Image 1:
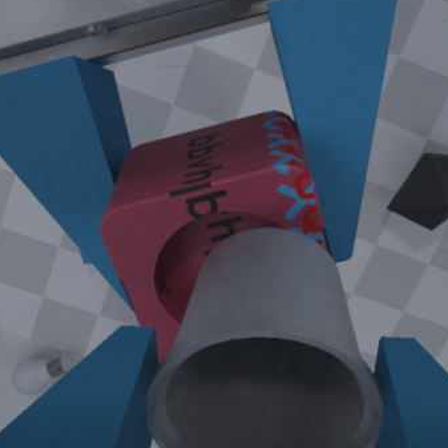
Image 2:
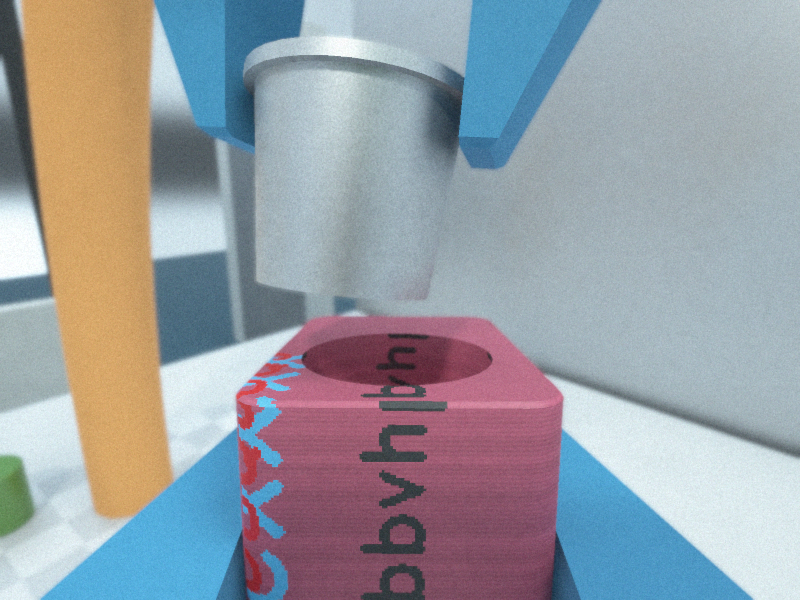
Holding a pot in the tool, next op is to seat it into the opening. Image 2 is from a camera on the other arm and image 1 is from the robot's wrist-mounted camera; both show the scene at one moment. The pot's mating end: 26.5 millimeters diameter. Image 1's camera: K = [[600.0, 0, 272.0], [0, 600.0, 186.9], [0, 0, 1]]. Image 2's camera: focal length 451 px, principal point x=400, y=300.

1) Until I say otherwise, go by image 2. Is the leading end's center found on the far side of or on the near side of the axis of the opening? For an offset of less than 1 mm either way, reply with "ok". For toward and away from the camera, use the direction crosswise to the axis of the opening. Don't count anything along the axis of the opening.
Near side
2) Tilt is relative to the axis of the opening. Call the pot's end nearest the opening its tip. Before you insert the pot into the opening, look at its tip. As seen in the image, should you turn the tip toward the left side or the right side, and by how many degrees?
The right side, 6 degrees
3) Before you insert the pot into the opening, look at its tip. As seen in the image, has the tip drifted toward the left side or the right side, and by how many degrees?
The left side, 6 degrees
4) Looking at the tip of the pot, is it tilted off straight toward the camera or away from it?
Toward
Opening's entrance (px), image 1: x=231, y=278
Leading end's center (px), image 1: x=269, y=286
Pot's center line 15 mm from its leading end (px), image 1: x=267, y=345
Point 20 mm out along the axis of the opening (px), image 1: x=232, y=343
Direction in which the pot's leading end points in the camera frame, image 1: [0.02, -0.50, 0.87]
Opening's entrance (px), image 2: x=397, y=354
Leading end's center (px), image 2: x=344, y=288
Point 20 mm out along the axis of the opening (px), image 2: x=397, y=235
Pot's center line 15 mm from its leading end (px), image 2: x=353, y=191
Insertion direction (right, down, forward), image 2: [0.00, 0.99, 0.15]
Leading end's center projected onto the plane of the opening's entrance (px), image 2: x=345, y=360
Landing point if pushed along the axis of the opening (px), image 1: x=265, y=253
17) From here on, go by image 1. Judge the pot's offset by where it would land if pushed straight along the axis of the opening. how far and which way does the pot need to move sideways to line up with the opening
7 mm left
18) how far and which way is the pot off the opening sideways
7 mm right
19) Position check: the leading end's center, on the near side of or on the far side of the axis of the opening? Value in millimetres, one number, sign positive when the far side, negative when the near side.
-6
